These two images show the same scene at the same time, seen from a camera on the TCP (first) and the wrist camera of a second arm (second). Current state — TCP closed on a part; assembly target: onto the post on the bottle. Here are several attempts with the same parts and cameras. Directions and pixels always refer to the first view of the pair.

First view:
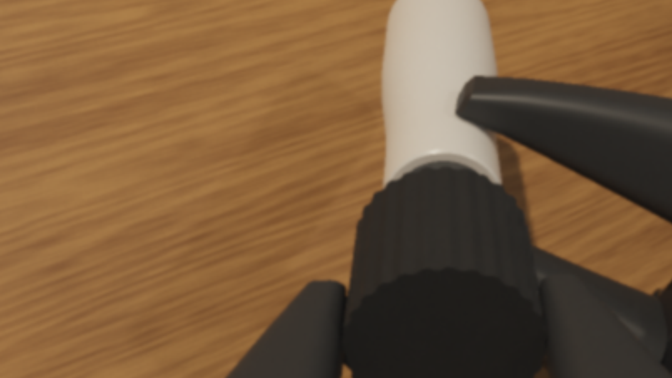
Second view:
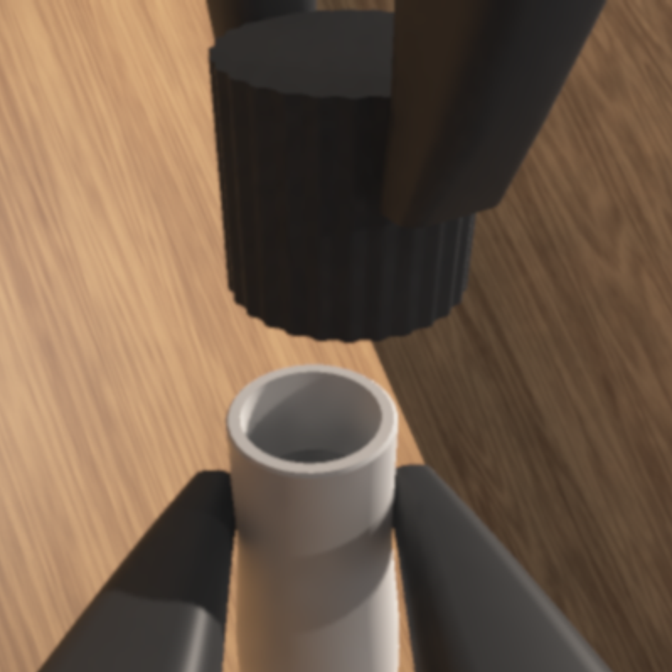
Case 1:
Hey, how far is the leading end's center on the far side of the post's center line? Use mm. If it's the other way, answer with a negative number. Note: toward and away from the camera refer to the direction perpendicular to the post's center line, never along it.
-5.2
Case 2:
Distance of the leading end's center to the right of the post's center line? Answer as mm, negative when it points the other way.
-0.3
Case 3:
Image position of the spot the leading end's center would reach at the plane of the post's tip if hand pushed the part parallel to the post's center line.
[440, 178]
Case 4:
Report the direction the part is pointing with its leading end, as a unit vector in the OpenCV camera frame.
[-0.03, -0.56, 0.83]
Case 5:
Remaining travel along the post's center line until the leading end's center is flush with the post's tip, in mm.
18.7 mm

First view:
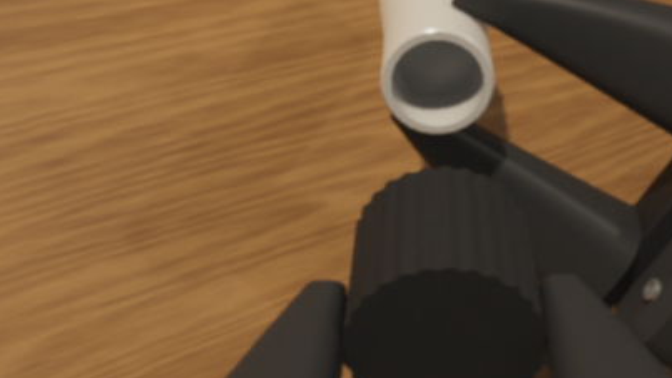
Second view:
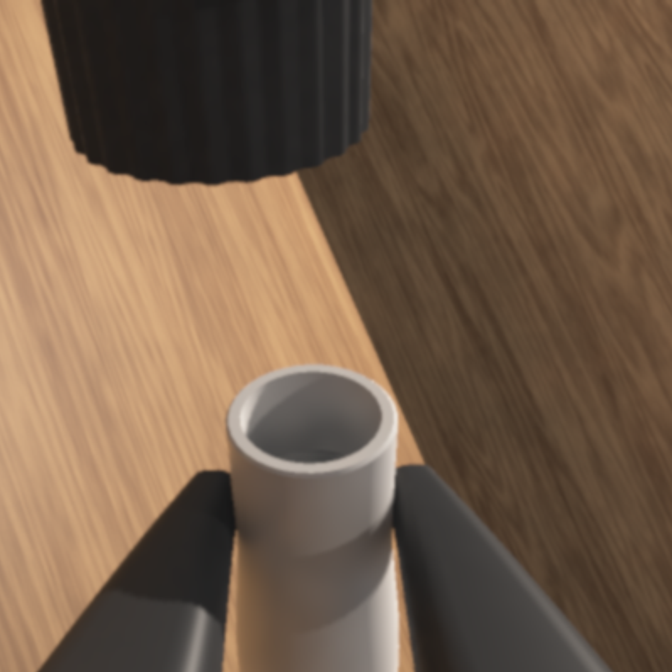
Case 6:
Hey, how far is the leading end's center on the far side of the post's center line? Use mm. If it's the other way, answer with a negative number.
8.7
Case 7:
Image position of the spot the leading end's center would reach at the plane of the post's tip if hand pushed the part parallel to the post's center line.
[438, 124]
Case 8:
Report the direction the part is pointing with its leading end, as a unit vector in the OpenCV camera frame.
[-0.03, -0.56, 0.83]
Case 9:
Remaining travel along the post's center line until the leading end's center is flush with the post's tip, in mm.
39.6 mm
